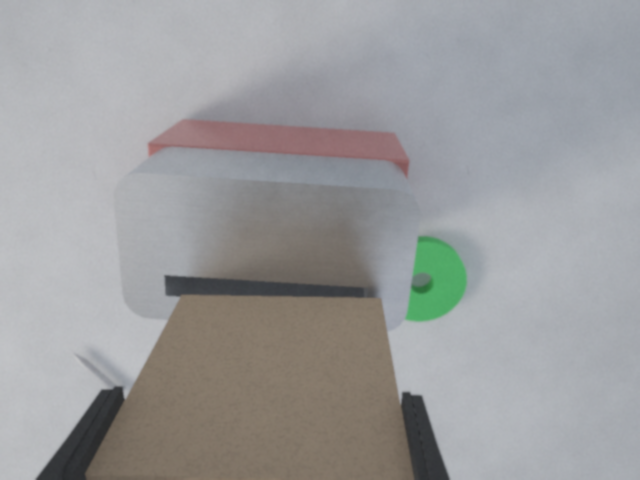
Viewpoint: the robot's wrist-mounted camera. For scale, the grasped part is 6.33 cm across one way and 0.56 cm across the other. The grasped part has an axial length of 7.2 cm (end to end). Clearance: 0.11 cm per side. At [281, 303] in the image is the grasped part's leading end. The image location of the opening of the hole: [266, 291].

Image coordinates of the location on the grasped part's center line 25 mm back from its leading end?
[273, 349]
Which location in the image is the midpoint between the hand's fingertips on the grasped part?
[262, 409]
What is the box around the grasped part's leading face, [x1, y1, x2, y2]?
[181, 294, 381, 313]
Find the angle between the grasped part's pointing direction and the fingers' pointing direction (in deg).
0
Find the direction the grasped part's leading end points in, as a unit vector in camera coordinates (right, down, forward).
[0.02, -0.39, 0.92]
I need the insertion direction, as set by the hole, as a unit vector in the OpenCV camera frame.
[0.02, -0.39, 0.92]
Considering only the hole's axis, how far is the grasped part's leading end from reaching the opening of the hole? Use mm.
3.6 mm
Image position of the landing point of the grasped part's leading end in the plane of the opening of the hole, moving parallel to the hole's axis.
[282, 298]
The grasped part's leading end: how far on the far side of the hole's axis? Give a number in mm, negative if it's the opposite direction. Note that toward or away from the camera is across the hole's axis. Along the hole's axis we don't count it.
1.2
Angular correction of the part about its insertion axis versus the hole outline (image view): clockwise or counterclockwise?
clockwise
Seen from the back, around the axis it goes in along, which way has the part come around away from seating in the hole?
Counterclockwise
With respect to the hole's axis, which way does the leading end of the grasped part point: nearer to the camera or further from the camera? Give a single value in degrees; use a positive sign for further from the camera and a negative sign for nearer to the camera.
0
